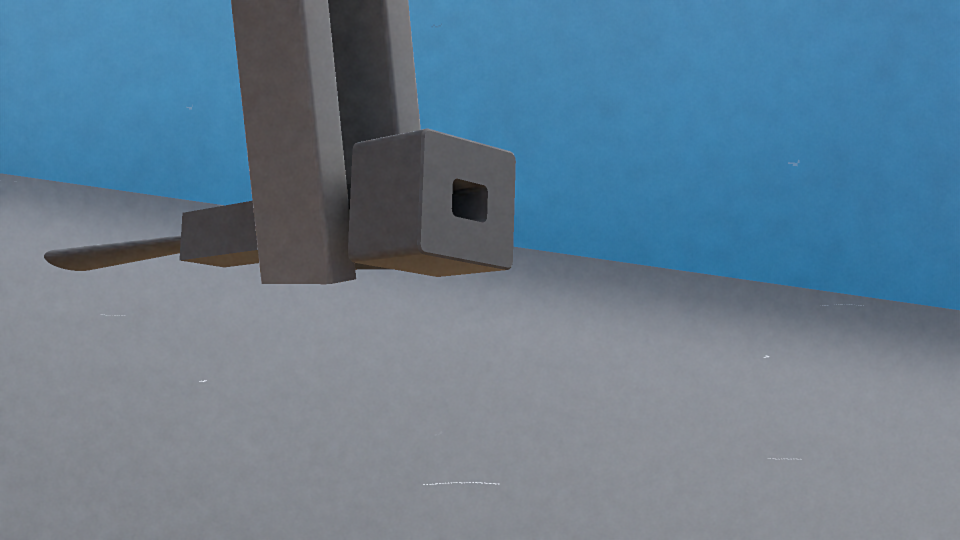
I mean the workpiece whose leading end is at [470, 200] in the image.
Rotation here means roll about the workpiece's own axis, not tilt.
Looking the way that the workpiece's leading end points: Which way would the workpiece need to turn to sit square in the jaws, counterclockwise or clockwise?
clockwise
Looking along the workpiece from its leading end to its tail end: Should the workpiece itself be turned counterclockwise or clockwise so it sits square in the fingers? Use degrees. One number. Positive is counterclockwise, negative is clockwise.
15
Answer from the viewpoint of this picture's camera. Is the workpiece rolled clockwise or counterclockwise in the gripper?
clockwise
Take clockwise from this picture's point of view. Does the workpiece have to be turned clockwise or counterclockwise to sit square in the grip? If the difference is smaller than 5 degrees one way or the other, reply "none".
counterclockwise
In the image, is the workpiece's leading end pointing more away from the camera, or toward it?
toward
